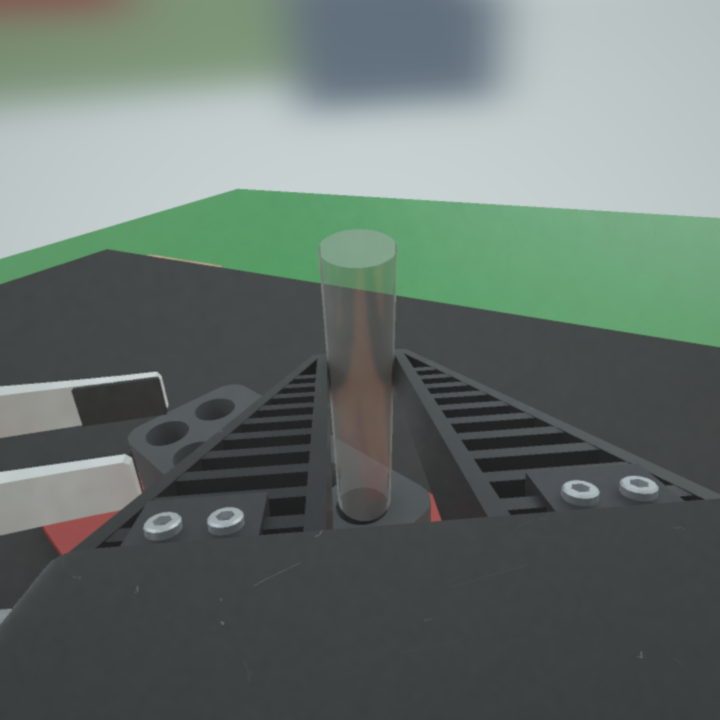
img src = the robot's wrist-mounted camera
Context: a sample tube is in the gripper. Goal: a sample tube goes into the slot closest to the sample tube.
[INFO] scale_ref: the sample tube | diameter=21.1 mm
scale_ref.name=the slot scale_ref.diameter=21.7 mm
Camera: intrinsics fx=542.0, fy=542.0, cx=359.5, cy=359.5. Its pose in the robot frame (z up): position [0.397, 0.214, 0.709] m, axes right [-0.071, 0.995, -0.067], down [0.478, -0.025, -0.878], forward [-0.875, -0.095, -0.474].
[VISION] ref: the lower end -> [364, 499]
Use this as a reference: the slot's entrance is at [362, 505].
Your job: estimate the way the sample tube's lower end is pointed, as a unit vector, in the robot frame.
[-0.21, -0.06, -0.98]
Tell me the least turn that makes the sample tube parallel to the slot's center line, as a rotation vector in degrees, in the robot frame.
[3, -12, 0]
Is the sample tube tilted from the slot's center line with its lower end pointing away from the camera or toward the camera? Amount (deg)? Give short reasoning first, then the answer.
If it were straight, the sample tube would be seen about 47° from end-on
It's seen about 35° from end-on
Its top leans 47 - 35 = 12° toward the camera, so its lower end points away from the camera
Final answer: away, 12 degrees
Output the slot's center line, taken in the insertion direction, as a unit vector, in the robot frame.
[0.00, 0.00, -1.00]
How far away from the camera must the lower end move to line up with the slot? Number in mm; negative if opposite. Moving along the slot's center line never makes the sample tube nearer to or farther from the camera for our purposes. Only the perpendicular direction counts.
+1.8
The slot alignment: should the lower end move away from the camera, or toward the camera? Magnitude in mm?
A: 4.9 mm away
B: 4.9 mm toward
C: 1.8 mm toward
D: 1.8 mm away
D
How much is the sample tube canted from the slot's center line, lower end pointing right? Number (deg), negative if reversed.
-2
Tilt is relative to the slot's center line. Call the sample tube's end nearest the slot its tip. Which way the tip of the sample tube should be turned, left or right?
It should be turned to the right.
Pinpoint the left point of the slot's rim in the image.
[336, 507]
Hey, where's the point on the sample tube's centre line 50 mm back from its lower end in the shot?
[362, 413]
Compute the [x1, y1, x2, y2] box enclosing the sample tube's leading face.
[341, 480, 387, 519]
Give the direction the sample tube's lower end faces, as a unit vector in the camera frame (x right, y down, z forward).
[0.02, 0.76, 0.65]
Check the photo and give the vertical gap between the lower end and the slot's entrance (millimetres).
4.9 mm
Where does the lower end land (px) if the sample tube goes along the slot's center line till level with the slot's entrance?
[365, 508]
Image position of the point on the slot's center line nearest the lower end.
[361, 496]
